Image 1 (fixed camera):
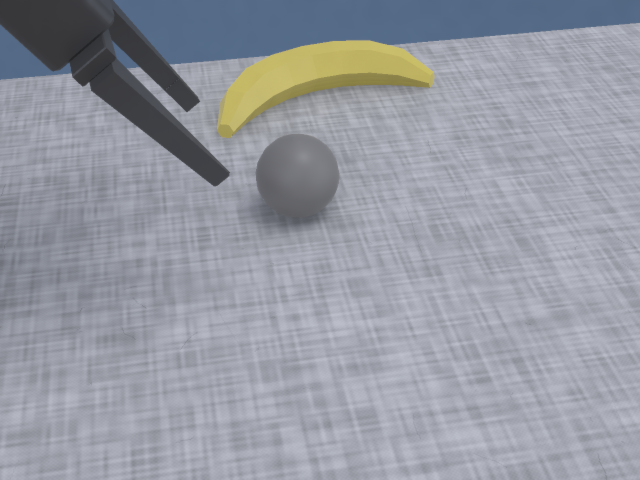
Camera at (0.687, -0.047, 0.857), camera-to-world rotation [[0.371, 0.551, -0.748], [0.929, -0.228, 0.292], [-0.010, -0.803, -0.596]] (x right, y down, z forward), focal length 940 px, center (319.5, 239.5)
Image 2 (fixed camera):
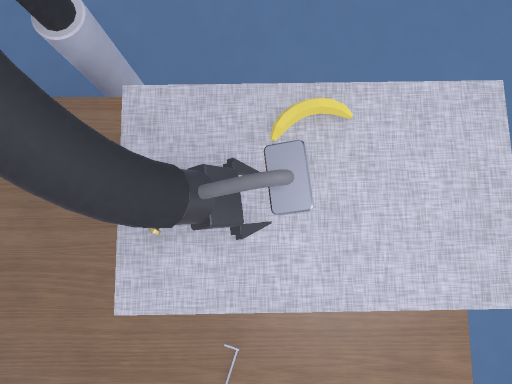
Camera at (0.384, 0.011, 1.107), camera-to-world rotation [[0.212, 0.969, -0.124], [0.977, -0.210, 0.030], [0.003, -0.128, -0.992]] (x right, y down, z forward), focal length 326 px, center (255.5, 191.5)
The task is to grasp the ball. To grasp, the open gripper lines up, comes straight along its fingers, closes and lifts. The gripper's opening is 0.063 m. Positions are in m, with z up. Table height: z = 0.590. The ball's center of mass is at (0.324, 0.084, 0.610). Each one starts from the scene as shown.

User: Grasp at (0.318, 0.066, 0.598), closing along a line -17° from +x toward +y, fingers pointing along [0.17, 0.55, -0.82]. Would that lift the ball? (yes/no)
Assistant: no

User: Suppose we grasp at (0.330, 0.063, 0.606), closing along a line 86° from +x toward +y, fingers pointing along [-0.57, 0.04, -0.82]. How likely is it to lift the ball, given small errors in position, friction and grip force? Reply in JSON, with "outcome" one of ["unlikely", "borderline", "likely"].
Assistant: {"outcome": "unlikely"}

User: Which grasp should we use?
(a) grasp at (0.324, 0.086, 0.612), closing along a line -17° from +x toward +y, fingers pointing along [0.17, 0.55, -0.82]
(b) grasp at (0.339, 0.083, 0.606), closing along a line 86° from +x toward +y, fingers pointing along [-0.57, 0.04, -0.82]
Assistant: (a)

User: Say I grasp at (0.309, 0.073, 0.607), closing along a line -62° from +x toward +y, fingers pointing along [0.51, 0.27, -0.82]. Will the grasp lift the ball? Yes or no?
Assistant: No

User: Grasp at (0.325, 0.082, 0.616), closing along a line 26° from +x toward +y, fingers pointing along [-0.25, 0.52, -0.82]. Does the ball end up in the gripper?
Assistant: Yes
